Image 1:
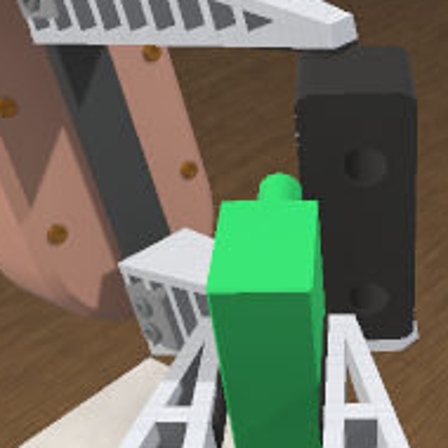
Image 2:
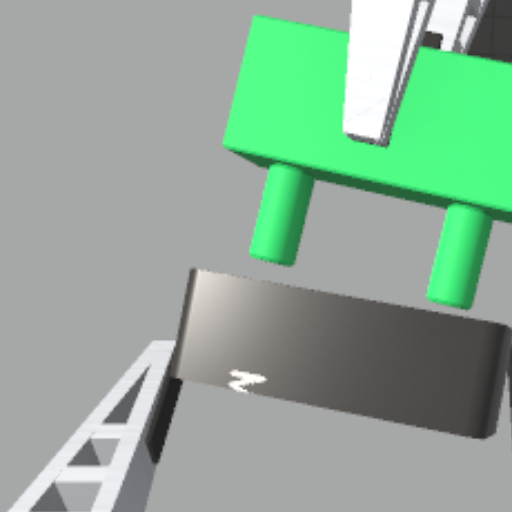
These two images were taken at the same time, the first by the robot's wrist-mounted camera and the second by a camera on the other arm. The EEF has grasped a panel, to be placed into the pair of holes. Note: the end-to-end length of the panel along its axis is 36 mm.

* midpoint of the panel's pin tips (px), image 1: (287, 254)
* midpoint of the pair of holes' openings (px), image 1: (365, 236)
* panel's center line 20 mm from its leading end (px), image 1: (280, 331)
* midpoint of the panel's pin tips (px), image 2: (358, 283)
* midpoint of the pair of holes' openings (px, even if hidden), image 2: (366, 302)
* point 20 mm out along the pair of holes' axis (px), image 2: (387, 189)
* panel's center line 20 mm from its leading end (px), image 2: (388, 159)
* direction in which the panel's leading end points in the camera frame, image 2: [-0.24, 0.97, 0.02]
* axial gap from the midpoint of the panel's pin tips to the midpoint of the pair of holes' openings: 2.1 mm
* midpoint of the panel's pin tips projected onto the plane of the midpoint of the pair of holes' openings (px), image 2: (355, 296)
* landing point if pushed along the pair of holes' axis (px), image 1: (287, 248)
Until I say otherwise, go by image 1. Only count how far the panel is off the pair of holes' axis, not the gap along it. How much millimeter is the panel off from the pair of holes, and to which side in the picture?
14.4 mm to the left
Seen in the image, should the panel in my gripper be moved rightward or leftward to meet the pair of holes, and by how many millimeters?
Rightward, 14.4 mm
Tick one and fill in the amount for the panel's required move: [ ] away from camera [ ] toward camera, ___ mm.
Toward camera, 2.7 mm
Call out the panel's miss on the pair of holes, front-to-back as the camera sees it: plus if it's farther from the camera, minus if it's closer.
+2.7 mm
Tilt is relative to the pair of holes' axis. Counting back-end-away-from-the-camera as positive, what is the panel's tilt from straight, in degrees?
4 degrees
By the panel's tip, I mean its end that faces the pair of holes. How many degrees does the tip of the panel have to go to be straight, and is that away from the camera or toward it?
4°, away from the camera
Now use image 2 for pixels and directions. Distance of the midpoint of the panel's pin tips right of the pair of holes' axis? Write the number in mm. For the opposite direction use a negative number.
-2.0
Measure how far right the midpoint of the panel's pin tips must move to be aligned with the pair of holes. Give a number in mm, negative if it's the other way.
+2.0
